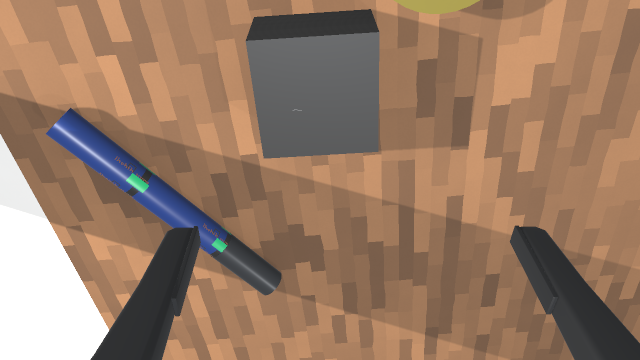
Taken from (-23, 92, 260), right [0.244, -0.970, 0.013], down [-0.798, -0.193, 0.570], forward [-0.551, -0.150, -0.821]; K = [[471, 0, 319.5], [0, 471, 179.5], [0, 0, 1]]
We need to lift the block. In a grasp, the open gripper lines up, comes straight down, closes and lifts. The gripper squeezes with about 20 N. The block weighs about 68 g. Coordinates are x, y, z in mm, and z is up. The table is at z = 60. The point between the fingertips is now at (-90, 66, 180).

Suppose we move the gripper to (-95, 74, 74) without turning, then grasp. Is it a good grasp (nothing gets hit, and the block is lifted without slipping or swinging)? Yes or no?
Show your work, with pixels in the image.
Open fingertips: (229, 69) and (400, 69)
Their height above the table: 14 mm
Way in: clear.
The fingers overlap it by 17 mm from their tips.
Width at the pads: 48 mm
Once gripped, the pads press on it head-on.
Weight: about 68 g
Center of mass: (316, 84), 6 mm horizontally from the middle of where it's gripped
The pads can hold that.
Answer: Yes

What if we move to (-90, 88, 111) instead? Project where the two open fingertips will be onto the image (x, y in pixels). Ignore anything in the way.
(175, 88) and (384, 89)

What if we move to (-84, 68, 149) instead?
(216, 140) and (476, 141)
